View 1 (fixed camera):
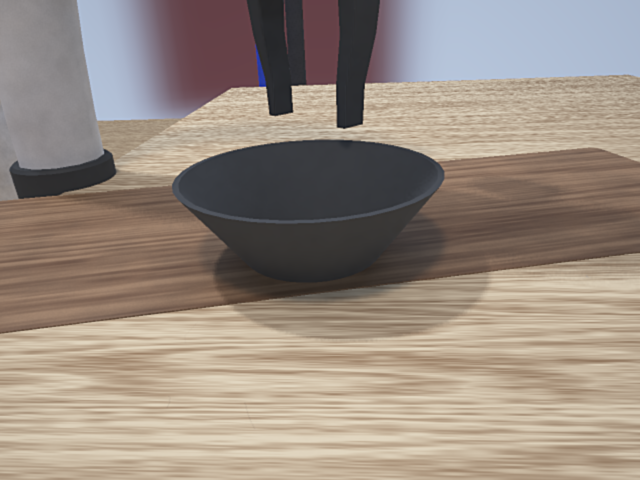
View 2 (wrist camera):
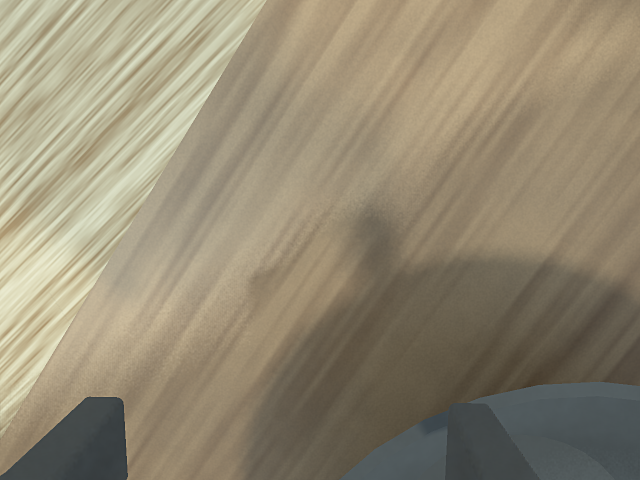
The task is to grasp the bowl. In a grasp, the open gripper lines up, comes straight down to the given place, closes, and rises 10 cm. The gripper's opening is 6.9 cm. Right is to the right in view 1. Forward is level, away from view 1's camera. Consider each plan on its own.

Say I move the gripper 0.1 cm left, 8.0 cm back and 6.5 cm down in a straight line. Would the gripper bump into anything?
Yes

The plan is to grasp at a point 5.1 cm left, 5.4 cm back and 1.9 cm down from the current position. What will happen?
It swings in the fingers, since they grip too far from its center of mass.

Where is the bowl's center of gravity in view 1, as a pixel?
[310, 216]

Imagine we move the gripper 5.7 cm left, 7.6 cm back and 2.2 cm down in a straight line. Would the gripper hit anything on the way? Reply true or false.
false

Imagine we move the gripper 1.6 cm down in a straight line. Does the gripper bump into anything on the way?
Yes.

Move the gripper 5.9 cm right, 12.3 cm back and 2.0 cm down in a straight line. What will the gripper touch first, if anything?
The bowl
